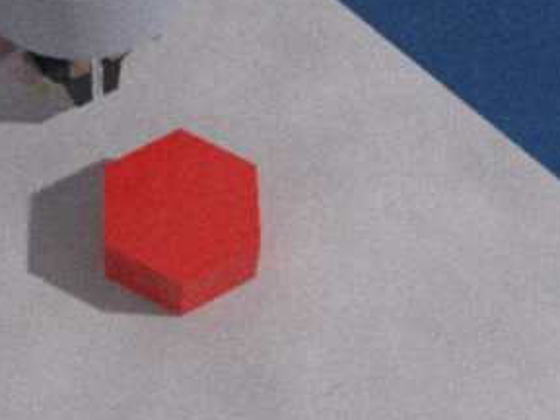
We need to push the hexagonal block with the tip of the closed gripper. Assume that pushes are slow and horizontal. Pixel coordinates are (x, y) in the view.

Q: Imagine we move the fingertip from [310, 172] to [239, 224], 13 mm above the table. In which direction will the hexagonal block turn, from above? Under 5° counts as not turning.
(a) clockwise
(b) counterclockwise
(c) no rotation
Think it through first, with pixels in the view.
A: In the view, it goes mostly left.
The center of mass is at [180, 221].
The push's line passes below the center of mass.
Pushing left, below the center of mass, turns it clockwise.
Answer: a
